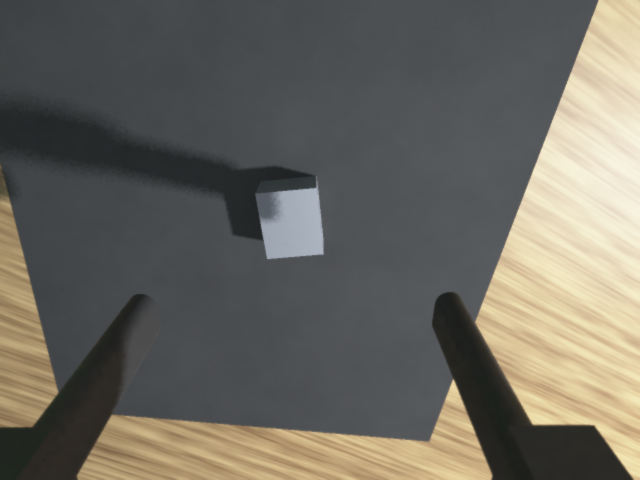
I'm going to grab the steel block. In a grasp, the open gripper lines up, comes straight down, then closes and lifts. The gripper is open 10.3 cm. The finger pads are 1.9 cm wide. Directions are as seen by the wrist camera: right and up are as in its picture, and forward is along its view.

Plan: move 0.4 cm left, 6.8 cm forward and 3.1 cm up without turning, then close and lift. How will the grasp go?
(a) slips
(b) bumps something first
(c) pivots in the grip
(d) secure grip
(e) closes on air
d

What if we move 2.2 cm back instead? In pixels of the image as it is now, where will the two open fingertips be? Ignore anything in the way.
[131, 326] and [452, 324]

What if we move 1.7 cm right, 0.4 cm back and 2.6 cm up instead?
[200, 243] and [481, 241]
